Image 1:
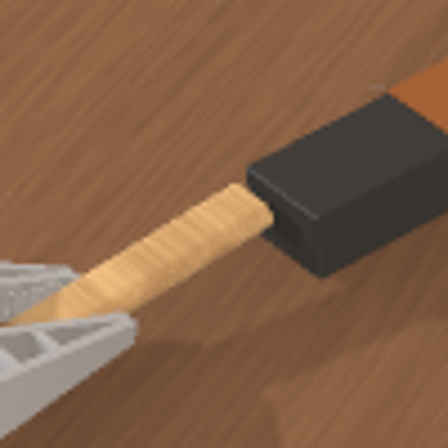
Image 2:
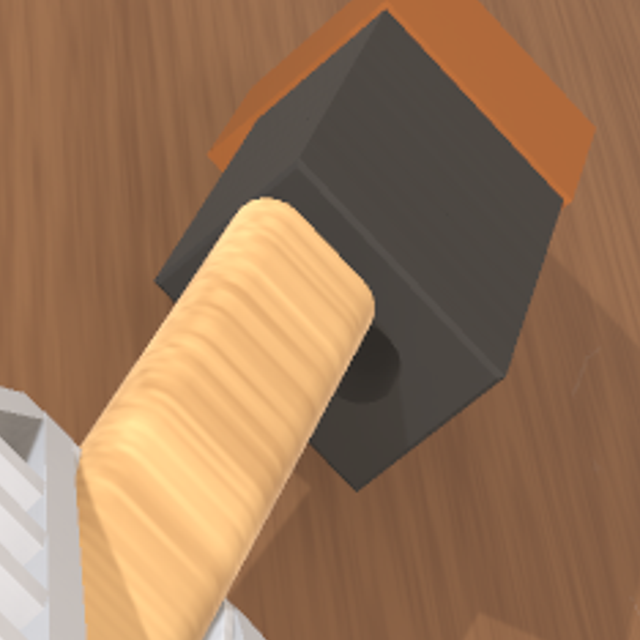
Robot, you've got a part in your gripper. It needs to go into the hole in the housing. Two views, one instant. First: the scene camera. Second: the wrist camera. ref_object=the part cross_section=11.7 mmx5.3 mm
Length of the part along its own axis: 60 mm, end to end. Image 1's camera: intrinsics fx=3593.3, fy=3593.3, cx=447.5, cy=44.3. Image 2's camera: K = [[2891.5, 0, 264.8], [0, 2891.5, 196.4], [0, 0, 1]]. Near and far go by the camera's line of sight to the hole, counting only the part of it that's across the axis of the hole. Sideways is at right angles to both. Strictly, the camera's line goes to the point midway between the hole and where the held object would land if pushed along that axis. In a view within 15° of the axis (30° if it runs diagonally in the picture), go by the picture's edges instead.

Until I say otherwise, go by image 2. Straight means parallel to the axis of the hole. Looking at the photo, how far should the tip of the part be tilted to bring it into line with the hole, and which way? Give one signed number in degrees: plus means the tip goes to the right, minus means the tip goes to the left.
-2°

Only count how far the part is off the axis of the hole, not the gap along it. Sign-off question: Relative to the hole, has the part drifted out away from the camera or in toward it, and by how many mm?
In toward the camera, 5 mm

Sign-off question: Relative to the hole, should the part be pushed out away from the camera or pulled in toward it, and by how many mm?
Out away from the camera, 5 mm

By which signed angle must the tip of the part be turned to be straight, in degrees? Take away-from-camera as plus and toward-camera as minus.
+5°

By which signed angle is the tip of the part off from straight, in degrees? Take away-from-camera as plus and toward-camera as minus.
-5°

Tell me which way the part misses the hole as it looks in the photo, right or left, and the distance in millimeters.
Left, 3 millimeters
